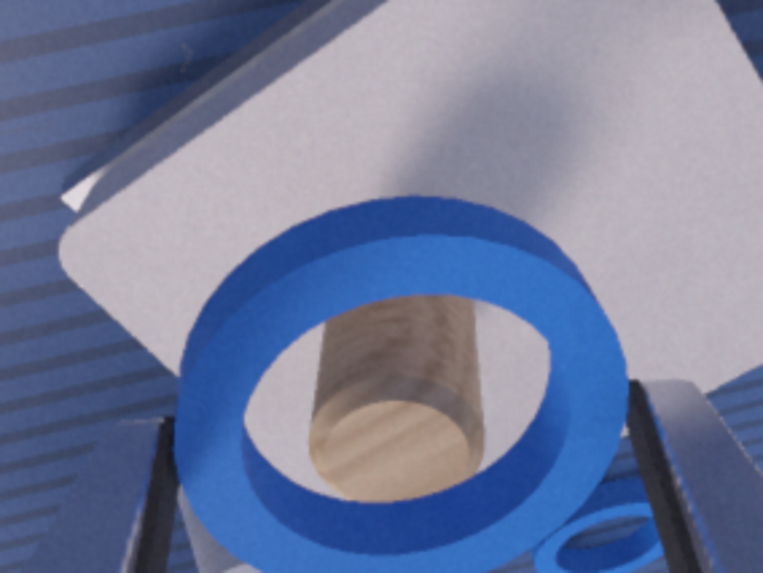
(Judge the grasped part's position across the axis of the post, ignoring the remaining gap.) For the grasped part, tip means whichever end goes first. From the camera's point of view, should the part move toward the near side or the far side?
Toward the far side.
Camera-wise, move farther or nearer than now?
Farther
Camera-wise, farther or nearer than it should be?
Nearer
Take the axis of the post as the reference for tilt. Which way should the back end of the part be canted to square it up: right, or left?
It should be canted left.
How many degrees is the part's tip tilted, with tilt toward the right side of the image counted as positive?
-9°
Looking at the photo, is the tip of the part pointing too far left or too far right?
It's pointing too far left.
